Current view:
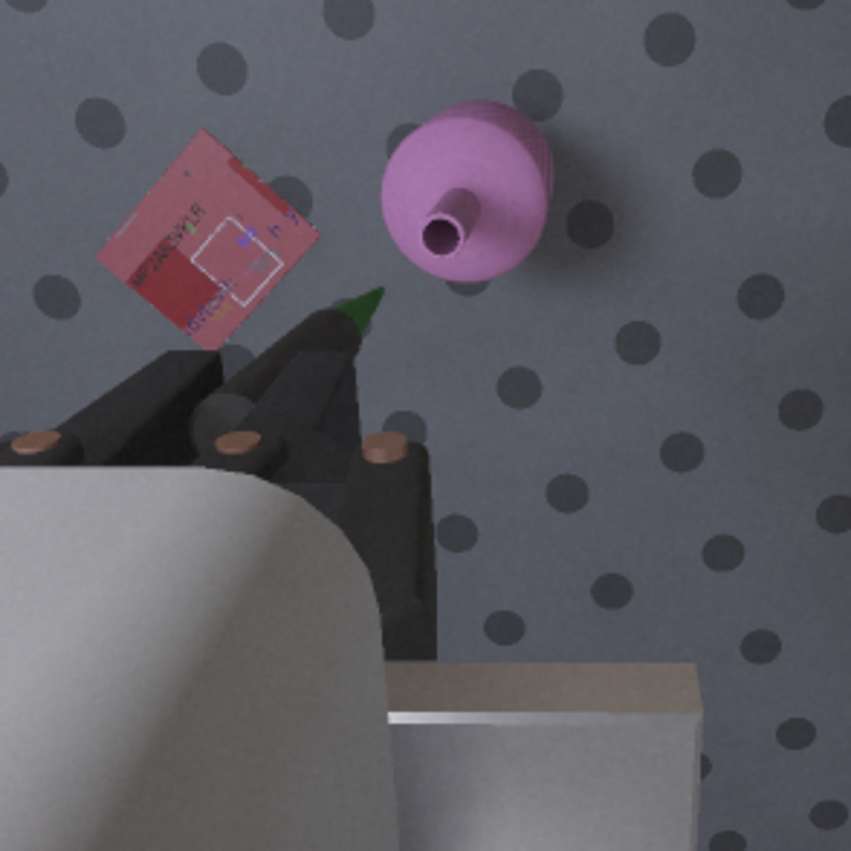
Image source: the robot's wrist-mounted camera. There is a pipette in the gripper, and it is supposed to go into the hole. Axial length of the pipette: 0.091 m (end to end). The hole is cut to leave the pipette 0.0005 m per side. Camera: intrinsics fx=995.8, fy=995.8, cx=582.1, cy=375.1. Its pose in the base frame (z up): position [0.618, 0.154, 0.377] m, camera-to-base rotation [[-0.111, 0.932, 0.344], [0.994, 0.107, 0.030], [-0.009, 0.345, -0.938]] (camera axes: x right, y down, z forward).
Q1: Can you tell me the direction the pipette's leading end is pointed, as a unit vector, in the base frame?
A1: [0.06, 0.02, -1.00]

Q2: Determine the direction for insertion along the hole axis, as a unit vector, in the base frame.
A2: [0.00, 0.00, -1.00]

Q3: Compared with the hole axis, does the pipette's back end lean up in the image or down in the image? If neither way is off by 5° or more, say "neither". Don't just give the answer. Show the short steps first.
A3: Leading end at [381, 290]
30 mm back along its center line: [346, 323]
If it were straight, that would be at [349, 333]
The difference has a component of 9.3 px up in the image
At about 5.12 px/mm, that's 9.3 / 5.12 = 1.8 mm
Its back end leans asin(1.8 / 30) = 3° that way, so its leading end points down in the image
=> neither

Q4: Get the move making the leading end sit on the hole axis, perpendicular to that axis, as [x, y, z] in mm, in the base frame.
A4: [0.5, 4.6, 0.0]

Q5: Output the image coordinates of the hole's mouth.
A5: [441, 237]

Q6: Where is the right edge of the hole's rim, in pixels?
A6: [459, 237]

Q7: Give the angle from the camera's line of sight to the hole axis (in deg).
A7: 15°

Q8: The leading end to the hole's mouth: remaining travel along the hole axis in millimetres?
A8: Can't tell exactly from nearly end-on: probably 34 to 62 mm. A look from the side would help.

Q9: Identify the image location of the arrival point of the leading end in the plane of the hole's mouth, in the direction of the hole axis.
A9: [424, 233]
